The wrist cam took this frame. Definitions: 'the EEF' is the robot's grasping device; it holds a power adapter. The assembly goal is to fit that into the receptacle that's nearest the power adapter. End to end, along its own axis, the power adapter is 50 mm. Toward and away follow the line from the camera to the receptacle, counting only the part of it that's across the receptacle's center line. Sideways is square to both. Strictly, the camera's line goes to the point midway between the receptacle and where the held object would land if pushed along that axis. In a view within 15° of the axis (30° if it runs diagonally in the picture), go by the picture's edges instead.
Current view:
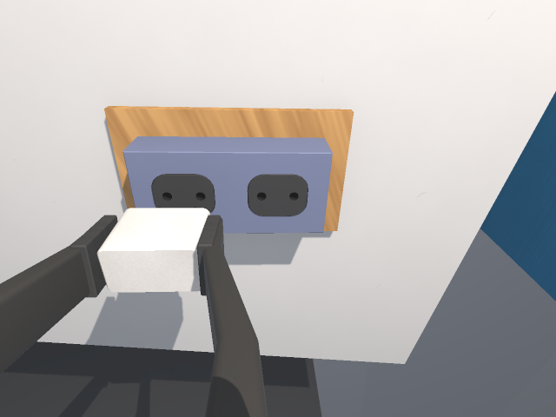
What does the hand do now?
It's lined up and straight, so push it straight in.

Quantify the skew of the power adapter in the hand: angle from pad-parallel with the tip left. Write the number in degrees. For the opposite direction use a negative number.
0.0
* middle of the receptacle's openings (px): x=183, y=196
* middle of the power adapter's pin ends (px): x=178, y=209
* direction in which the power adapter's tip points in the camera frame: [-0.05, -0.50, 0.86]
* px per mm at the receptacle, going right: 1.8
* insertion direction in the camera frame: [-0.05, -0.50, 0.86]
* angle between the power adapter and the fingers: 8.3 degrees
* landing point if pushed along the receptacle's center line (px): x=183, y=196
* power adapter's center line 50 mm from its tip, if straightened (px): x=152, y=271
